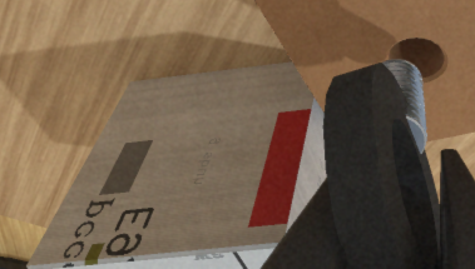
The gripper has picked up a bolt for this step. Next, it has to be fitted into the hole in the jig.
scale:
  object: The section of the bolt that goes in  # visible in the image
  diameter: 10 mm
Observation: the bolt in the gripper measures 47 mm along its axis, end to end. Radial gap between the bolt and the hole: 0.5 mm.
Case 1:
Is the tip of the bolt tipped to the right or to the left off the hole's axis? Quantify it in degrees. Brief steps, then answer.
Tip at [396, 81]
30 mm back along its center line: [394, 196]
If it were straight, that would be at [386, 237]
The difference has a component of 6.4 px to the right
At about 7.26 px/mm, that's 6.4 / 7.26 = 0.9 mm
Its rear end leans asin(0.9 / 30) = 2° that way, so its tip points to the left
So: left, 2 deg

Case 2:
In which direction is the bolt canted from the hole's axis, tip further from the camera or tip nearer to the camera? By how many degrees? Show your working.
Tip at [396, 81]
30 mm back along its center line: [394, 196]
If it were straight, that would be at [386, 237]
The difference has a component of 33.3 px nearer to the camera
At about 4.12 px/mm, that's 33.3 / 4.12 = 8.1 mm
Its rear end leans asin(8.1 / 30) = 16° that way, so its tip points further from the camera
So: further, 16 deg

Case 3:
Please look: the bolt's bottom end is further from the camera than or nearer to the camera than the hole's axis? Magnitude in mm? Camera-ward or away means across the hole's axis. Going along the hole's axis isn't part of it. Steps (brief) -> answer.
Tip at [396, 81], hole at [416, 61]
Gap along the axis ≈ 7.5 mm
Pushed straight in, it lands at [397, 52]
Its miss has a component of 7.8 px nearer to the camera
Scale that way ≈ 3.74 px/mm
Offset = 7.8 / 3.74 = 2.1 mm
So: nearer, 2.1 mm

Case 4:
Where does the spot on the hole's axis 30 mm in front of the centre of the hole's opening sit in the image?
[413, 199]
